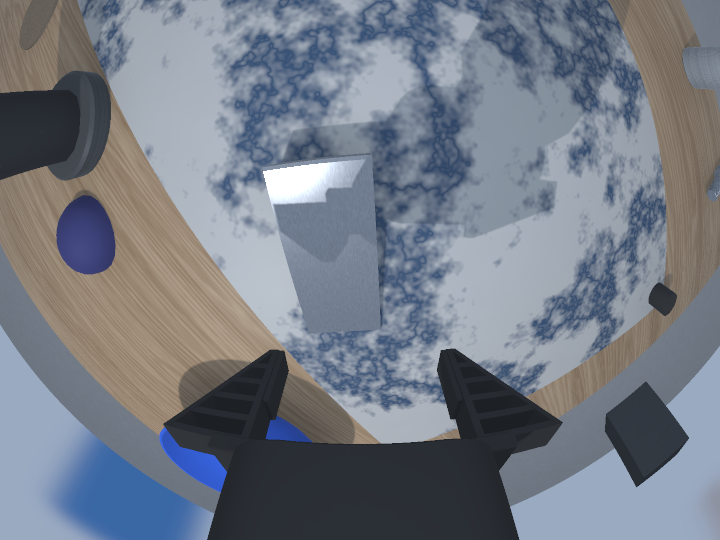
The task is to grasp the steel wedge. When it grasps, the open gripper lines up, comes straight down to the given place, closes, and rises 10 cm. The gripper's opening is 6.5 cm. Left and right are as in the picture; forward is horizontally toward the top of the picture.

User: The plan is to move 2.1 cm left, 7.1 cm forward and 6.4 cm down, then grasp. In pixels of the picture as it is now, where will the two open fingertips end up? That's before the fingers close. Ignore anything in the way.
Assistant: (265, 173) and (385, 169)

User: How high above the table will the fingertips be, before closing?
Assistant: 1.5 cm

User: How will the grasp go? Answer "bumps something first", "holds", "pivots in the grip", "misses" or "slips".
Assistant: pivots in the grip
